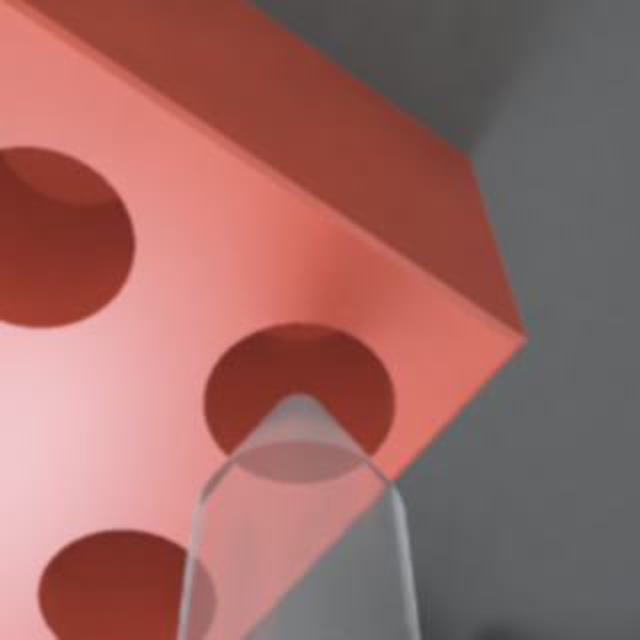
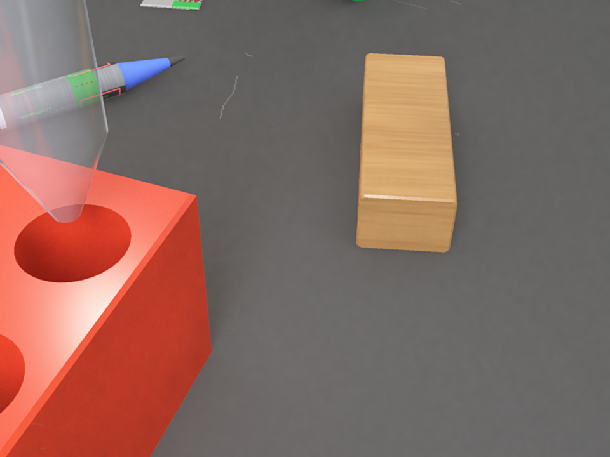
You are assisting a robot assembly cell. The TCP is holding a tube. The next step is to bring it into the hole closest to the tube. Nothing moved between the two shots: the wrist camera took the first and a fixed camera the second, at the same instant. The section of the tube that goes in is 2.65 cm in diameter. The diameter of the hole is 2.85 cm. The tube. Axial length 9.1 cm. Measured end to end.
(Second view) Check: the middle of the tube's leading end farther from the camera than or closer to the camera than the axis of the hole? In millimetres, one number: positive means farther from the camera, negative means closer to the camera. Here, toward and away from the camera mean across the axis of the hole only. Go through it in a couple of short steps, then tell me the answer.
The second view: leading end at (67, 213), hole at (73, 241)
The first view: leading end at (299, 414), hole at (299, 405)
Let g be the gap along the axis, d the offset away from the second view's camera, and s the offset to the right in the second view
s ≈ 0.1 mm
In the second view it looks 6.9 mm out along the axis: 0.75 g + 0.66 d = 6.9
In the first view it looks 1.2 mm out along the axis: 0.57 g - 0.82 d - 0.05 s = 1.2
Solving: g = 6.5 mm, d = 3.1 mm
Final answer: 3.1

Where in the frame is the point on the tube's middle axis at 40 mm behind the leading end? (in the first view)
(299, 626)

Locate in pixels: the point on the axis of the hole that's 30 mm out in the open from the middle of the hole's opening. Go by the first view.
(299, 546)

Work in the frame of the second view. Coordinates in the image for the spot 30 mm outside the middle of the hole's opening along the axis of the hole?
(50, 143)

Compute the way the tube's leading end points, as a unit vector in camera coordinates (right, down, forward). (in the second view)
[-0.01, 0.74, 0.67]

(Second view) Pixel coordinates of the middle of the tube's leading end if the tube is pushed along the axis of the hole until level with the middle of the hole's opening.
(71, 233)

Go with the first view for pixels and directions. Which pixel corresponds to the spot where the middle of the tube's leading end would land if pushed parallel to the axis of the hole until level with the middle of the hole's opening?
(299, 387)
